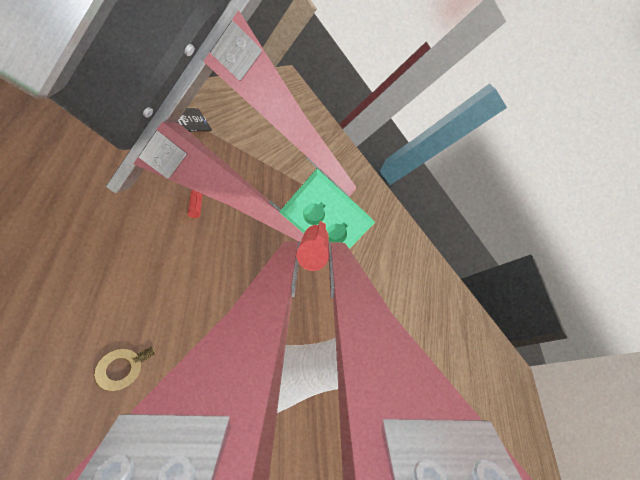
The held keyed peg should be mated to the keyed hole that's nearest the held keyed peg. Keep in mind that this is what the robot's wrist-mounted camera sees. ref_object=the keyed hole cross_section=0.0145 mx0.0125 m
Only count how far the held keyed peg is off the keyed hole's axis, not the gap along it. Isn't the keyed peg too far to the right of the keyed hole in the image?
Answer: Yes
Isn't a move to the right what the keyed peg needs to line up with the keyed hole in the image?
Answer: No
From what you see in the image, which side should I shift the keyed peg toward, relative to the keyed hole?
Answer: The left
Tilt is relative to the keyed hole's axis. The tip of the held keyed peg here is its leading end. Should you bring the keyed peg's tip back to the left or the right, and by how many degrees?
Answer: The left, 2°
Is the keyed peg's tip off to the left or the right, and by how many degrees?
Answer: The right, 2°
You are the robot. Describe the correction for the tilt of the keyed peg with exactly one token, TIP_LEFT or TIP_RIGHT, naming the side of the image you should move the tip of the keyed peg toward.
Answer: TIP_LEFT
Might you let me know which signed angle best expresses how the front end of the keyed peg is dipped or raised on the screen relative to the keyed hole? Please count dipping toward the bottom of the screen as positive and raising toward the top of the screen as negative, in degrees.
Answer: +2°
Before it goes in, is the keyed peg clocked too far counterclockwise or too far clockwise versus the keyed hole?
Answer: counterclockwise
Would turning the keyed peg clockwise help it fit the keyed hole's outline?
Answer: Yes.
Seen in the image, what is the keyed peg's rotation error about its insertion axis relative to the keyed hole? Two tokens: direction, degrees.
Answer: anticlockwise 17
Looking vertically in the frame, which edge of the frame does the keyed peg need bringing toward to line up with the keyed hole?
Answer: The top edge
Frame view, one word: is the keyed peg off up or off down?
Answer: down
